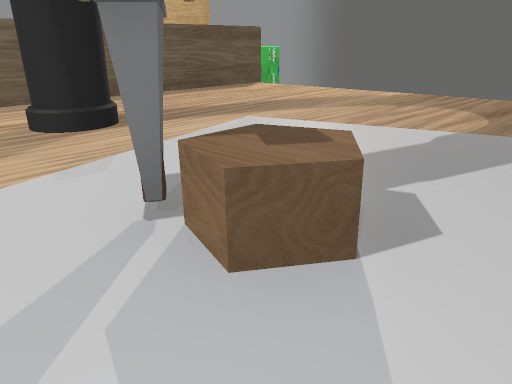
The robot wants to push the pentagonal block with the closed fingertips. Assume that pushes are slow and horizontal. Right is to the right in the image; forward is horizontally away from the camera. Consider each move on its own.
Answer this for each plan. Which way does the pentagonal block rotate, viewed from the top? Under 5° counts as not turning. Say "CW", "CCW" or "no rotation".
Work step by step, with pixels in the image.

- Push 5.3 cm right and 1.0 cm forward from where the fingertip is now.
Center of mass: (274, 186)
Path: (155, 196) to (266, 188)
Looking along the push, its line passes 2.8 cm left of the center of mass.
Pushing on the left turns it clockwise.
Answer: CW

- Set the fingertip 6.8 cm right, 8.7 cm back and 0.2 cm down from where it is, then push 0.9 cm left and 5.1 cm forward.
Center of mass: (274, 186)
Path: (330, 315) to (284, 232)
The line of the push goes through the center of mass.
That leaves almost no lever to turn it.
Answer: no rotation

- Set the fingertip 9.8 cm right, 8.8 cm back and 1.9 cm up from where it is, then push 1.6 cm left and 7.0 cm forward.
Center of mass: (274, 186)
Path: (454, 245) to (336, 166)
Looking along the push, its line passes 2.5 cm right of the center of mass.
Pushing on the right turns it counterclockwise.
Answer: CCW

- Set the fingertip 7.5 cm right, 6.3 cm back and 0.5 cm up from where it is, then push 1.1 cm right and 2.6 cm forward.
Center of mass: (274, 186)
Path: (339, 248) to (353, 215)
Looking along the push, its line passes 3.5 cm right of the center of mass.
Pushing on the right turns it counterclockwise.
Answer: CCW

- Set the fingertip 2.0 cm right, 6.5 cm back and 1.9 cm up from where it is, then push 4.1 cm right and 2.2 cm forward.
Center of mass: (274, 186)
Path: (165, 212) to (293, 186)
Looking along the push, its line passes 2.4 cm right of the center of mass.
Pushing on the right turns it counterclockwise.
Answer: CCW

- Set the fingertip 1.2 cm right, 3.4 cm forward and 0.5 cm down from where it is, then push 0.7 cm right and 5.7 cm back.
Center of mass: (274, 186)
Path: (191, 182) to (186, 225)
Looking along the push, its line passes 3.8 cm right of the center of mass.
Pushing on the right turns it counterclockwise.
Answer: CCW
